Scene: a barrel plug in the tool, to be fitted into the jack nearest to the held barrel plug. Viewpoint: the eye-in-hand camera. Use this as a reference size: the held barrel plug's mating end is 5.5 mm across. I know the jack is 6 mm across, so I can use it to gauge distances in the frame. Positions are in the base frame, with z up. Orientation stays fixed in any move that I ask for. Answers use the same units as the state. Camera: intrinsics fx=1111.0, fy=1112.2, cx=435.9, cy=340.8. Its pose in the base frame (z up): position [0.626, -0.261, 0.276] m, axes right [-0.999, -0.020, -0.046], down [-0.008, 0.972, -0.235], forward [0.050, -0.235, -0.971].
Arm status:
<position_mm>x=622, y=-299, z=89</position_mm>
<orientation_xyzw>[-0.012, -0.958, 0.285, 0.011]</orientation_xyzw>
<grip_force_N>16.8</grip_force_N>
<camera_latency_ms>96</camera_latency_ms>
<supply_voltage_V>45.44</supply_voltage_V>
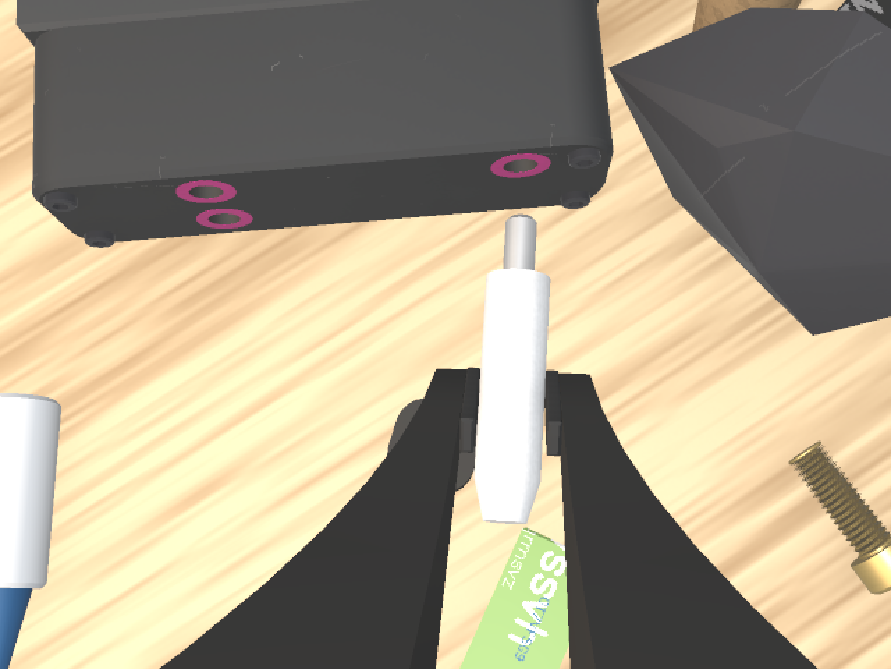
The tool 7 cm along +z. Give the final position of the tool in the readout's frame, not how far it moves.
x=622, y=-299, z=159
